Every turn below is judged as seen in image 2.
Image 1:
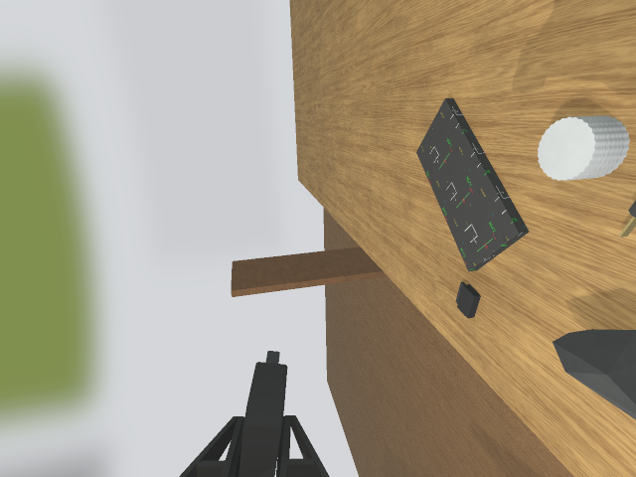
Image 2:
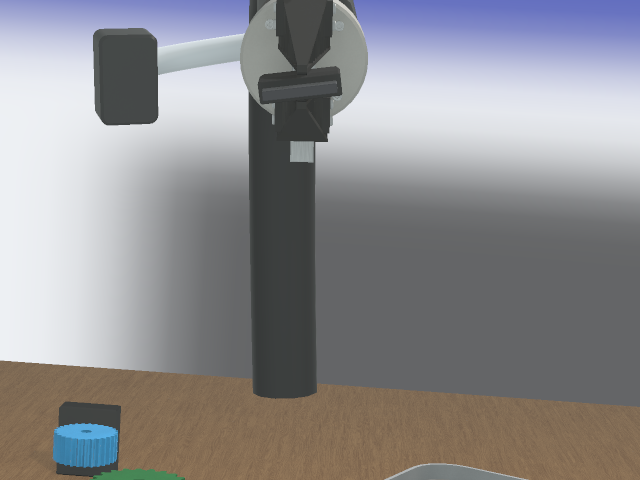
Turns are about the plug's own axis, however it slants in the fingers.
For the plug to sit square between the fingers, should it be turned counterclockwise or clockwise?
clockwise

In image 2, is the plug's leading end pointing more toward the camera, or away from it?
toward

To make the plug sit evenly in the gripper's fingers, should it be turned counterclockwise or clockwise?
clockwise
